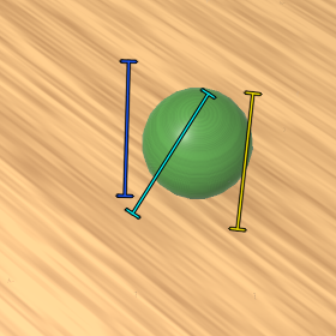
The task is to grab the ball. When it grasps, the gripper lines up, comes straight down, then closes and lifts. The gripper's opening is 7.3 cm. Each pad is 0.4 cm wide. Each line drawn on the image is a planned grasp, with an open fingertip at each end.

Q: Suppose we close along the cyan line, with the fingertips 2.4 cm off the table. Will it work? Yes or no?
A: Yes
